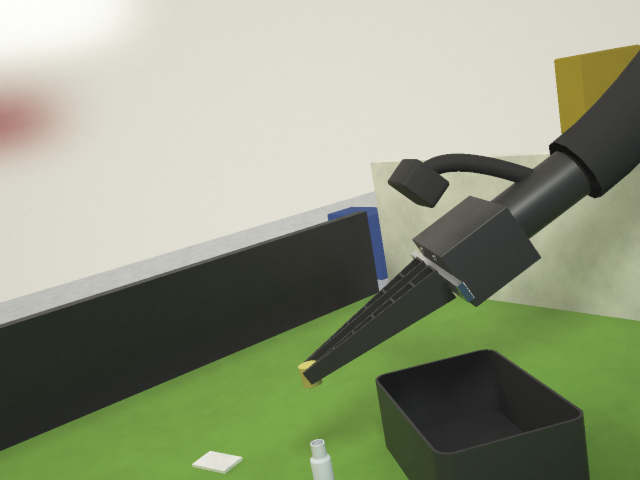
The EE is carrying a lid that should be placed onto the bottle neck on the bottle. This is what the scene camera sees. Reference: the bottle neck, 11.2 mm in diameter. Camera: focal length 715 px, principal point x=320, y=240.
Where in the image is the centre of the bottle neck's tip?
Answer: x=317, y=442
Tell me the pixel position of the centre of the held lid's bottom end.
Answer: x=313, y=384
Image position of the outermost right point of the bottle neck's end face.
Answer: x=324, y=441
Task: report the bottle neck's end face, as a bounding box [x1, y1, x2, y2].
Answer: [310, 438, 324, 446]
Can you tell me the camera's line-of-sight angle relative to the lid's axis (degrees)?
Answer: 69 deg
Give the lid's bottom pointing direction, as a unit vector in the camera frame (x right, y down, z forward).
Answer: [0.26, 0.95, 0.18]
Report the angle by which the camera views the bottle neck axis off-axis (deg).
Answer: 63 deg
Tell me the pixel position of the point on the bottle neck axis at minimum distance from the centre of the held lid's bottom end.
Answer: x=307, y=389
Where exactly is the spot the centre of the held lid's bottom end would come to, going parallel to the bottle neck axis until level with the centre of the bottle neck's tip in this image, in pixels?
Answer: x=322, y=436
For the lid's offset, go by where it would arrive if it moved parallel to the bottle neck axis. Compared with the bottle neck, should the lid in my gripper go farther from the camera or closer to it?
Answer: It should go closer to the camera.
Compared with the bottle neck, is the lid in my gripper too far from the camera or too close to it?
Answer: It's too far from the camera.
